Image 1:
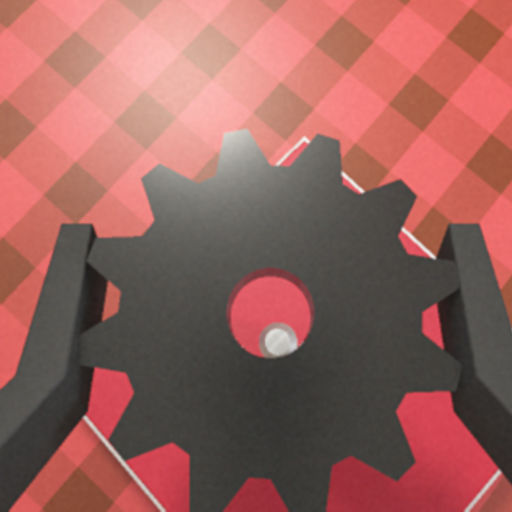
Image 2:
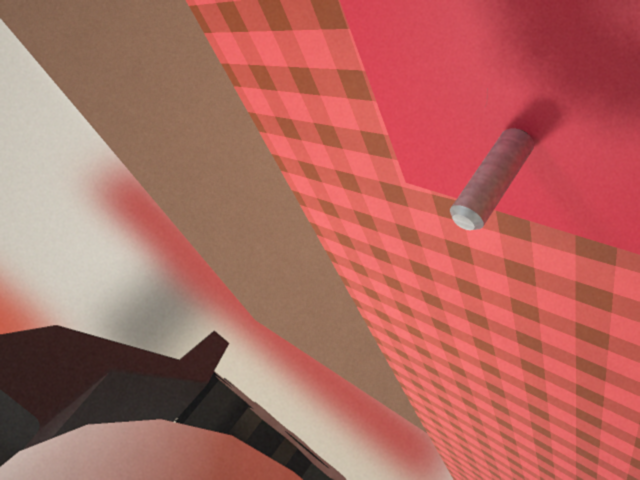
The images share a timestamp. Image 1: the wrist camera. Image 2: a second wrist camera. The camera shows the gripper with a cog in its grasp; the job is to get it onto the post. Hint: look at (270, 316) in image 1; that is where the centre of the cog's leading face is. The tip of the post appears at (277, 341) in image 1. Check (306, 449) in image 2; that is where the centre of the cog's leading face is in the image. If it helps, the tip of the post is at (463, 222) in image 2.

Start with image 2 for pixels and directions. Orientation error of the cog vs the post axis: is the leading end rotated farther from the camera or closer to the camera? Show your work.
If it were straight, the cog would be seen about 94° from end-on
It's seen about 92° from end-on
Its rear end leans 94 - 92 = 2° closer to the camera, so its leading end points farther from the camera
=> Farther
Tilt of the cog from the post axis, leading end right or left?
Right
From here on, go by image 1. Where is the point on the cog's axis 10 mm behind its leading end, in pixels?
(270, 312)
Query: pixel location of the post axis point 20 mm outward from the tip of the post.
(274, 336)
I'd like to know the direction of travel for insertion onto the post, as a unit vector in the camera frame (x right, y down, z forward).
[0.04, 0.33, 0.94]
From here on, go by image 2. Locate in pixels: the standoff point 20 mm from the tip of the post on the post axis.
(422, 284)
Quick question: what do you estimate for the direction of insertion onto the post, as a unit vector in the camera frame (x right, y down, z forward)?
[0.58, -0.76, 0.29]
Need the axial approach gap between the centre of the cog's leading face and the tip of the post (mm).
65.7 mm
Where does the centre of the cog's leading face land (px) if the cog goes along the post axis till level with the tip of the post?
(460, 220)
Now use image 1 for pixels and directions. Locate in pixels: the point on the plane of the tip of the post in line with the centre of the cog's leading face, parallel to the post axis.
(281, 341)
